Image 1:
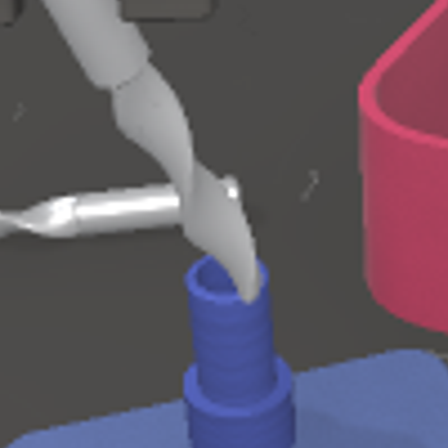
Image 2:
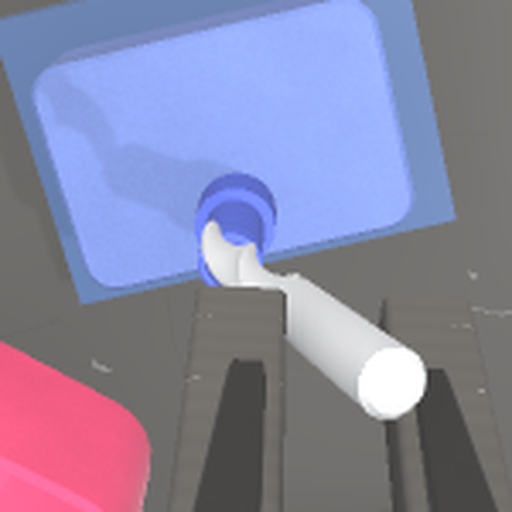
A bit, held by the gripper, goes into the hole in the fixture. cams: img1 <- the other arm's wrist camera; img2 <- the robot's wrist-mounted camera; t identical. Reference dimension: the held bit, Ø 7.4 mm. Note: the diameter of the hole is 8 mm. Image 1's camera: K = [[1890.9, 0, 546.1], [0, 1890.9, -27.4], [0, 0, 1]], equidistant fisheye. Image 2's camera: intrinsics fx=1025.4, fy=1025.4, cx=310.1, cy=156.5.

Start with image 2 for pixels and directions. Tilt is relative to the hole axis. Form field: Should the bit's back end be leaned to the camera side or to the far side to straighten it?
The back end should be leaned 11° to the far side.
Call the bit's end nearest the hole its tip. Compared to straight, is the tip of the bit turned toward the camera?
No
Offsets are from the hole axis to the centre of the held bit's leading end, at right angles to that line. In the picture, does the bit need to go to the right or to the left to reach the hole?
It needs to go to the right.
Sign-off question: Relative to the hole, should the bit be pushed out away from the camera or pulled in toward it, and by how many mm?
Out away from the camera, 4.1 mm
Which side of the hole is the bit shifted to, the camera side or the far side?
The camera side, 4.1 mm.
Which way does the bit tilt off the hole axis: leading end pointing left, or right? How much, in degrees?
Left, 18°
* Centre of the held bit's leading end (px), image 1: (249, 281)
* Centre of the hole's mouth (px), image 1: (227, 274)
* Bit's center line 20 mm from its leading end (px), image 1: (182, 170)
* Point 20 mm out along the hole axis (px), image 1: (214, 140)
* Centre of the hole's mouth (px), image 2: (230, 265)
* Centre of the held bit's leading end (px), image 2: (211, 243)
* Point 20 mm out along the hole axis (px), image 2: (223, 318)
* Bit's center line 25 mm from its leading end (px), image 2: (262, 282)
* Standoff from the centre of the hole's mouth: 2.1 mm
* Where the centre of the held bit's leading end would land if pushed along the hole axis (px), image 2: (212, 238)
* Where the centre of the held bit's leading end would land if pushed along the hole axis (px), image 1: (250, 294)
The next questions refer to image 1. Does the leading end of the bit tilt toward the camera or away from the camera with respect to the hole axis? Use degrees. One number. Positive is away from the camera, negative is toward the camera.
8
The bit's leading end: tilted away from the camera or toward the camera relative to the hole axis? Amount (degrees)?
Away, 8°
